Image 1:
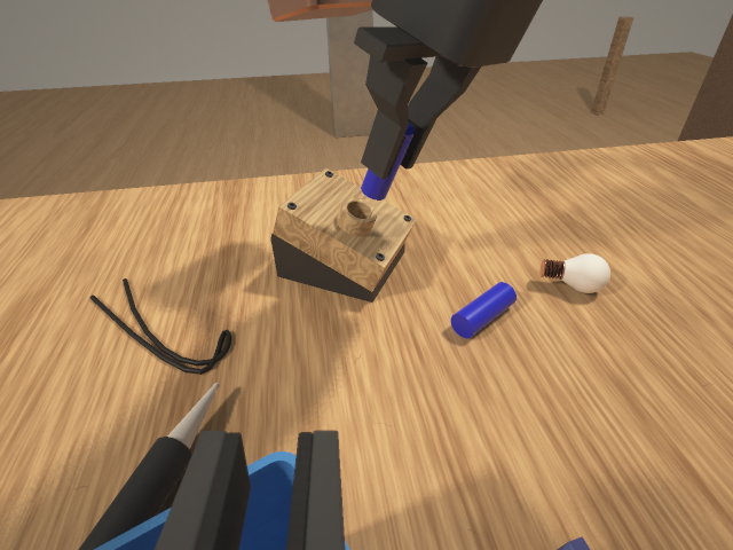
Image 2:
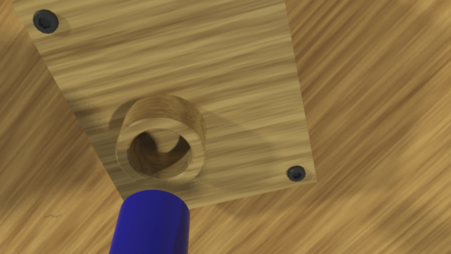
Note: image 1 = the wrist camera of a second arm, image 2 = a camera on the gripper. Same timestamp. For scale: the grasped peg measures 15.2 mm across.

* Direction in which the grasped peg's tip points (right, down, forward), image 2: [-0.04, -0.56, 0.83]
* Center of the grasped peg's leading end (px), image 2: [155, 215]
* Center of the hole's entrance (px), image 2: [160, 155]
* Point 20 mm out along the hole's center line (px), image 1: [370, 182]
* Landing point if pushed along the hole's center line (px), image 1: [364, 213]
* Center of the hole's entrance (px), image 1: [359, 209]
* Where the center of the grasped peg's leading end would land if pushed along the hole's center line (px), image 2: [162, 167]
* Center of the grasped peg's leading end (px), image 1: [373, 191]
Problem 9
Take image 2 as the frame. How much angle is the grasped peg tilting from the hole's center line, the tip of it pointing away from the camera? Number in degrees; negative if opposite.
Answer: 0
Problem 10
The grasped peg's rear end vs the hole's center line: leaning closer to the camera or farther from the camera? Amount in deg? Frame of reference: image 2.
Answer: 0 degrees
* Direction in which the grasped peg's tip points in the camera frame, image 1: [-0.31, 0.65, 0.69]
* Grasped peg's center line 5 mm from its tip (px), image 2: [152, 233]
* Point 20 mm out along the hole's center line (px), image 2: [150, 216]
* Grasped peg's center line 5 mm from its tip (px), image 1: [376, 184]
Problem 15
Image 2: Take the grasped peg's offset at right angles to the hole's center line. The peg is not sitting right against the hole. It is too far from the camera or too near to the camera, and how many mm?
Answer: Too far from the camera, by 3.6 mm.
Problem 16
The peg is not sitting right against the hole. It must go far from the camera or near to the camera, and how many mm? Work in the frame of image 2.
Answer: Near to the camera, by 3.6 mm.
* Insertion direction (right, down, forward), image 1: [-0.31, 0.65, 0.69]
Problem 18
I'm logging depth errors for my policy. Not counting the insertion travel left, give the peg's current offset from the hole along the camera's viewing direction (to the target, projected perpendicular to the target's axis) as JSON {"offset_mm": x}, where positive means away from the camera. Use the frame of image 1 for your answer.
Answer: {"offset_mm": -1.5}
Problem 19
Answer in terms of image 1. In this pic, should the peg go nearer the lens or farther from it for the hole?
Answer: Farther
